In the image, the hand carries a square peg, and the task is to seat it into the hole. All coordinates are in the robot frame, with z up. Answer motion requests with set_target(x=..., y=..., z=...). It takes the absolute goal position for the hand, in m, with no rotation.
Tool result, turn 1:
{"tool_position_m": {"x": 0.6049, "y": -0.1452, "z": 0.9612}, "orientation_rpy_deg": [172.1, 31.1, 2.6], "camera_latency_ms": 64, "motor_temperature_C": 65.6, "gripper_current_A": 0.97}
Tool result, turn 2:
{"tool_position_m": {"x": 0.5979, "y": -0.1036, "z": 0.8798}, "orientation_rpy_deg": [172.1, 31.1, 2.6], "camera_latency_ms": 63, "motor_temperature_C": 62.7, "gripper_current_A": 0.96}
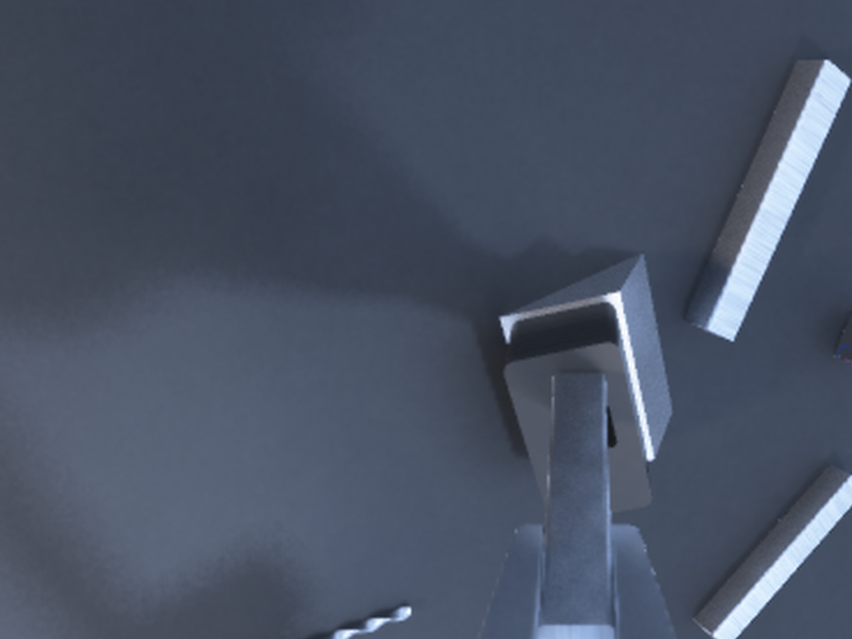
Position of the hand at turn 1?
{"x": 0.6049, "y": -0.1452, "z": 0.9612}
